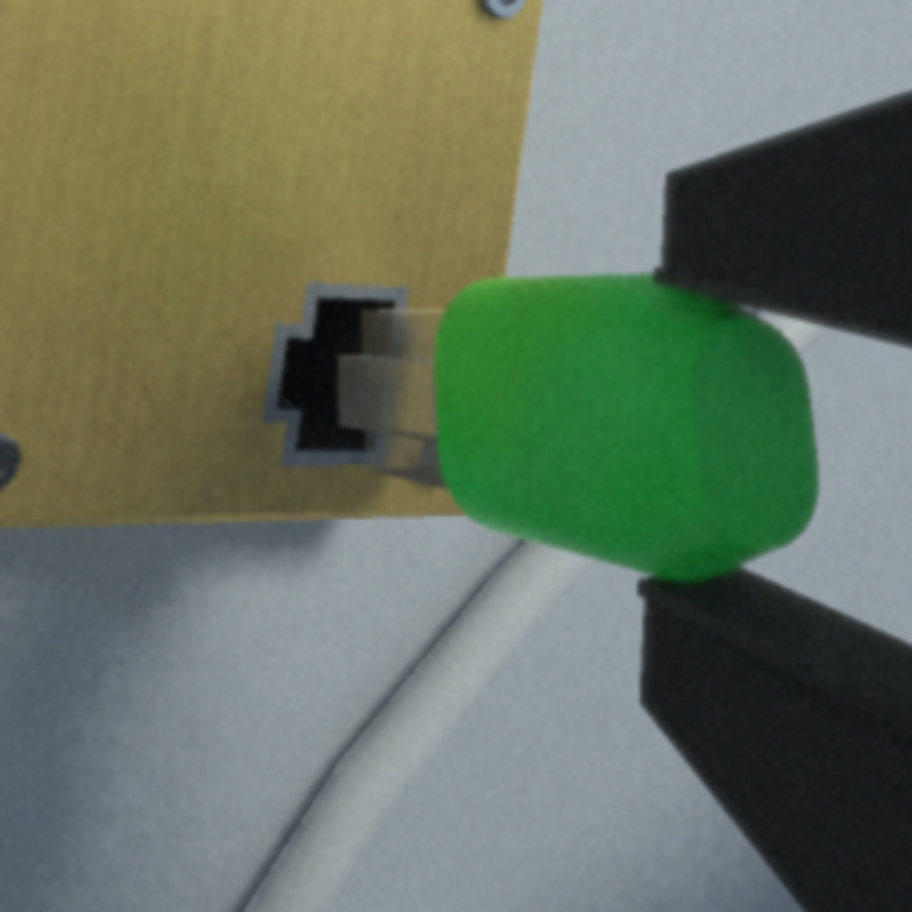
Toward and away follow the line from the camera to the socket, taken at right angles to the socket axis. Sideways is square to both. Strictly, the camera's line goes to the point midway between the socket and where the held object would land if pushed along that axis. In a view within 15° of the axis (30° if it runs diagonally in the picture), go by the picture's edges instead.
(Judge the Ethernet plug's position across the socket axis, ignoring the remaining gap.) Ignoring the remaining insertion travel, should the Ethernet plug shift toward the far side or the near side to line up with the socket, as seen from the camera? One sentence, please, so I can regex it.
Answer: It should shift toward the near side.
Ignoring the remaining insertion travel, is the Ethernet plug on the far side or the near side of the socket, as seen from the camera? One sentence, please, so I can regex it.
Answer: It is on the far side.
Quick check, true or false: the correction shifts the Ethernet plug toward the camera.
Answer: True
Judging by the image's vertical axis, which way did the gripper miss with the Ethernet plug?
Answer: Up
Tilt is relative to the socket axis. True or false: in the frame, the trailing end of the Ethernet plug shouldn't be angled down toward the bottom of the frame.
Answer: False
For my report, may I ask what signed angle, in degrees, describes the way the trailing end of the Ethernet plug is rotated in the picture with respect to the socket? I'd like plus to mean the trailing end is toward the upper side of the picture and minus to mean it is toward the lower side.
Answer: +13°
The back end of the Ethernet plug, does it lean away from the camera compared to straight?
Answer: No
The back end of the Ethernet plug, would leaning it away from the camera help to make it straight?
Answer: Yes
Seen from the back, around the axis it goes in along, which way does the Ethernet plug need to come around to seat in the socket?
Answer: Clockwise
